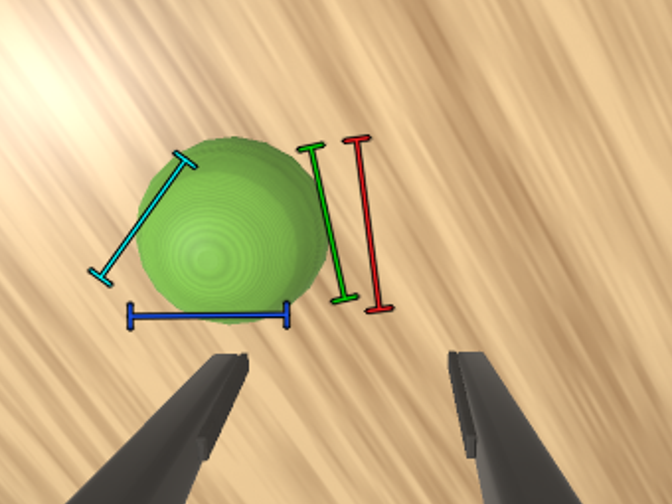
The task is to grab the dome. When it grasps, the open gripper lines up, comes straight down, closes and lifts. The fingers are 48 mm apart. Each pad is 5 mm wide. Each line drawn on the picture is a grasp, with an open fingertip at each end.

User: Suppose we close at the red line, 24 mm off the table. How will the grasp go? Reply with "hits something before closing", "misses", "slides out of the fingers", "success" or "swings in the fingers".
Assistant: misses
